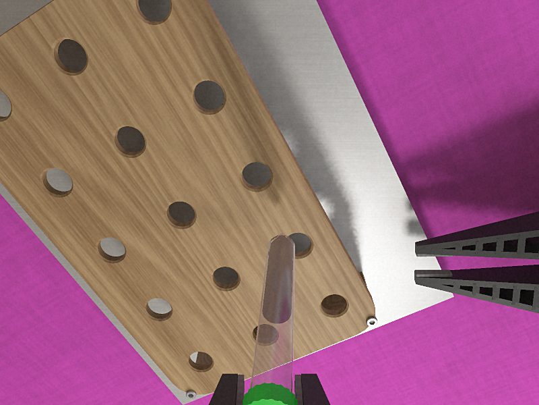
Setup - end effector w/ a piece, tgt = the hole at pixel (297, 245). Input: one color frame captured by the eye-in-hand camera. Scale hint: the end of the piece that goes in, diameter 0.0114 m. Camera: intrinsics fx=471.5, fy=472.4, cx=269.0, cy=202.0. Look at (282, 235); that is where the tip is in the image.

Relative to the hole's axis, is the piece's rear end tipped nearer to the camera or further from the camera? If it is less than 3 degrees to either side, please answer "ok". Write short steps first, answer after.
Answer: If it were straight, the piece would be seen about 30° from end-on
It's seen about 28° from end-on
Its rear end leans 30 - 28 = 2° nearer to the camera, so its tip points further from the camera
So: ok

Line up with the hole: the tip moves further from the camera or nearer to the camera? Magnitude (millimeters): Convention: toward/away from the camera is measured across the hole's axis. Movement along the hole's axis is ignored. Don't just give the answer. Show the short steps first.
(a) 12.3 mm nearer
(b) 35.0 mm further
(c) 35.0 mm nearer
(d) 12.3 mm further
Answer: Tip at (282, 235), hole at (297, 245)
Gap along the axis ≈ 11.6 mm
Pushed straight in, it lands at (282, 223)
Its miss has a component of 23.2 px nearer to the camera
Scale that way ≈ 1.89 px/mm
Offset = 23.2 / 1.89 = 12.3 mm
So: d
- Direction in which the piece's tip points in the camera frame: [0.06, -0.40, 0.91]
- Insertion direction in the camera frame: [0.02, -0.43, 0.90]
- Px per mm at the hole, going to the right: 2.1
